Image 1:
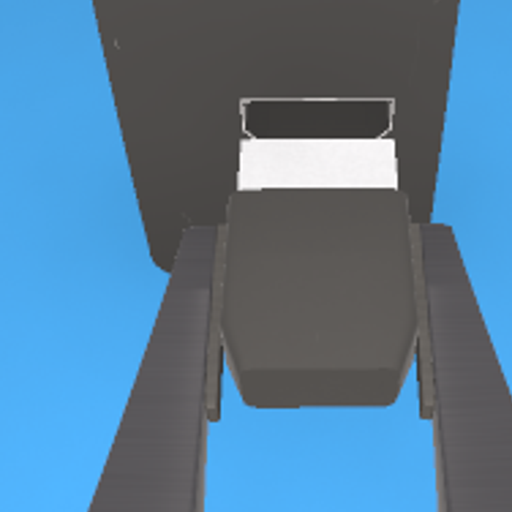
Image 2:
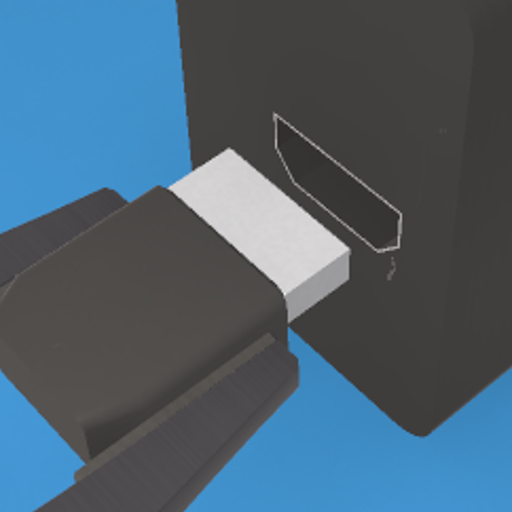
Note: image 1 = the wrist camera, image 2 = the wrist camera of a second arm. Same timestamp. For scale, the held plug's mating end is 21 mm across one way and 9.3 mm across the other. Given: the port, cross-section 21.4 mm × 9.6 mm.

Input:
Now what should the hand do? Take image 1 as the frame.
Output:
It's lined up and straight, so push it straight in.
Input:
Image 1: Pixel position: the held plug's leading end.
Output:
[317, 160]
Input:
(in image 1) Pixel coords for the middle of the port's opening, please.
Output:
[317, 124]
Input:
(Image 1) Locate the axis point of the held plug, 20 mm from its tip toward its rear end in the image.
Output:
[318, 275]
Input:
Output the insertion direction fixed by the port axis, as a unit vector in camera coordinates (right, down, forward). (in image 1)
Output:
[-0.01, -0.79, 0.61]
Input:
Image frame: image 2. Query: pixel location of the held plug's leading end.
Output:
[289, 221]
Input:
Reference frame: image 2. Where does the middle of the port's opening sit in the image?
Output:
[335, 189]
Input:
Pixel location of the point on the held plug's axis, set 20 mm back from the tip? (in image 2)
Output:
[157, 312]
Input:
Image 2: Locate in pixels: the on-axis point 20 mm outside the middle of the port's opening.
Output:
[208, 278]
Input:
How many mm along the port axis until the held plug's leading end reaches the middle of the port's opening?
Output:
7.4 mm
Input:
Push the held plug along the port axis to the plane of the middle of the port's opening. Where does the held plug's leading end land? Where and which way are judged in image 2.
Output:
[335, 189]
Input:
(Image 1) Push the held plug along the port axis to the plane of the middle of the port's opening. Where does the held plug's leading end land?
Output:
[317, 124]
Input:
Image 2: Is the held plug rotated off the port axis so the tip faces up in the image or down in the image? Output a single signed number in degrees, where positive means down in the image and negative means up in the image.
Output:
0.2
